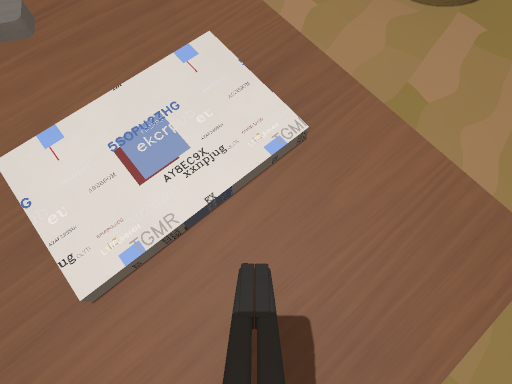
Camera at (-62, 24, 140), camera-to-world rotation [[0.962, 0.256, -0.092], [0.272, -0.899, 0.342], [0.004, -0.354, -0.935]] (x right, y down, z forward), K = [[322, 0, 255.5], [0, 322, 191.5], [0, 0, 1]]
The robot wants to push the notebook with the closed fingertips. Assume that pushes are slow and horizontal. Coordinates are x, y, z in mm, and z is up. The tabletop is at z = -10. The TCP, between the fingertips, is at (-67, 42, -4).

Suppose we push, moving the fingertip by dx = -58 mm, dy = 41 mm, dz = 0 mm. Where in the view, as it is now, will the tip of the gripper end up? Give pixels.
(165, 156)

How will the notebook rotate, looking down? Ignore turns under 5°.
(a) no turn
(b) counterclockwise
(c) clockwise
a
